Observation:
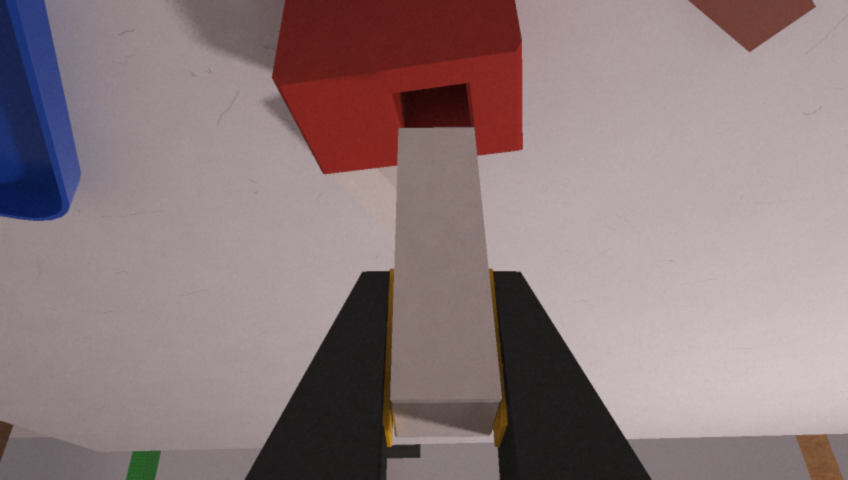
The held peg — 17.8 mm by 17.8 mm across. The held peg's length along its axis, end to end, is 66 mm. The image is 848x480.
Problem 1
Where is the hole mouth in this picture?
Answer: (433, 117)

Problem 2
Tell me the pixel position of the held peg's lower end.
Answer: (435, 154)

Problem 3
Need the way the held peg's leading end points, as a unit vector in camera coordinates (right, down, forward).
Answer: [-0.01, -0.79, 0.61]

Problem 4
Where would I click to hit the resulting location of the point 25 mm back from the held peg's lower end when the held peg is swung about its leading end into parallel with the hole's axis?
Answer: (439, 241)

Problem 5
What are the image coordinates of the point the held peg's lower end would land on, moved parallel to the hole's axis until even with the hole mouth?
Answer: (433, 92)

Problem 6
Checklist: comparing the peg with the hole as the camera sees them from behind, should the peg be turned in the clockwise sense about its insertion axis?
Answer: No

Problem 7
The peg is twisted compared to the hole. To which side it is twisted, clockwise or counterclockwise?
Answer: Clockwise

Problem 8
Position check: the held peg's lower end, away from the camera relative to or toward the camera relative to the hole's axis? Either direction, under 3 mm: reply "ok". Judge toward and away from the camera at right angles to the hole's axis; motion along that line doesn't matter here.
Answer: Toward

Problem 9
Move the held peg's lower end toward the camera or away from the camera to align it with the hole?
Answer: Away

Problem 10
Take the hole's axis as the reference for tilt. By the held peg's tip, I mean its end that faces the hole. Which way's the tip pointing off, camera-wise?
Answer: Away from the camera.

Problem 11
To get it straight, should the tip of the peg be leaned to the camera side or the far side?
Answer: Lean it 7° to the camera side.

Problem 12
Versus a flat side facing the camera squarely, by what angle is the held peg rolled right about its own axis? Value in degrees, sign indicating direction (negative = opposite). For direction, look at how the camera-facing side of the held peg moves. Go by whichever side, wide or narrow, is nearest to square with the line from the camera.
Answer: +2

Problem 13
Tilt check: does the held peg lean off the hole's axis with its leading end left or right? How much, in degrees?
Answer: 0 degrees

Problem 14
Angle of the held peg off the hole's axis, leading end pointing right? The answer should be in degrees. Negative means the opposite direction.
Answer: 0
